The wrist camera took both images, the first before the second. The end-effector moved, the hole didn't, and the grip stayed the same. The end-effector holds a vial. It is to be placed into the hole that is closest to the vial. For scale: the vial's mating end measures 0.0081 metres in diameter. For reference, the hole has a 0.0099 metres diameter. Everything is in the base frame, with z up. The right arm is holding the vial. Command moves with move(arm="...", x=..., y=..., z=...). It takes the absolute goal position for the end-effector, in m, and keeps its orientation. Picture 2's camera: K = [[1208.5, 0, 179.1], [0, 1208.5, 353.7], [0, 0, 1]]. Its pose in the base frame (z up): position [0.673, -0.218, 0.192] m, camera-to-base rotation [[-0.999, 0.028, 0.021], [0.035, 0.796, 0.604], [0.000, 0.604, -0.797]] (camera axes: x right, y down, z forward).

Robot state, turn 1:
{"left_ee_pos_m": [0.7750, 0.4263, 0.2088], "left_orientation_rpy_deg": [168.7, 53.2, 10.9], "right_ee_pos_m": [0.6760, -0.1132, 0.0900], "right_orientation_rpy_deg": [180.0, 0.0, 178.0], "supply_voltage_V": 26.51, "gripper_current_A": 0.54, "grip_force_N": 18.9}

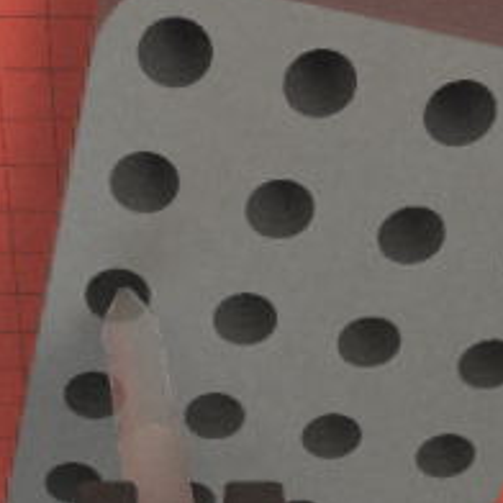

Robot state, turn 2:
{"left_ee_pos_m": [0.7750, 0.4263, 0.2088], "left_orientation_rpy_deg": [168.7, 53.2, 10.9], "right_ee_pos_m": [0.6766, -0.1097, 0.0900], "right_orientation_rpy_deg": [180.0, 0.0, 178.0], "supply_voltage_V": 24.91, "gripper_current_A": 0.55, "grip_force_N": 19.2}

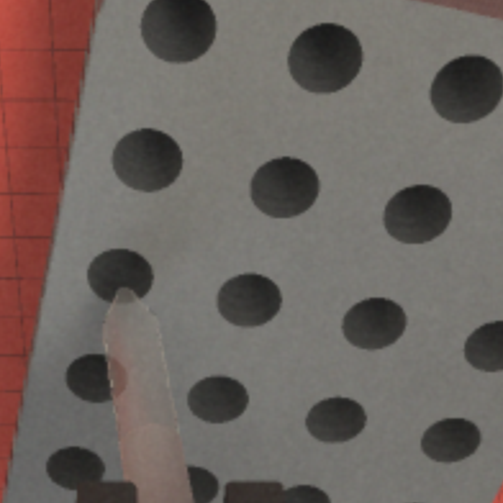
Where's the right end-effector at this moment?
[0.6766, -0.1097, 0.0900]
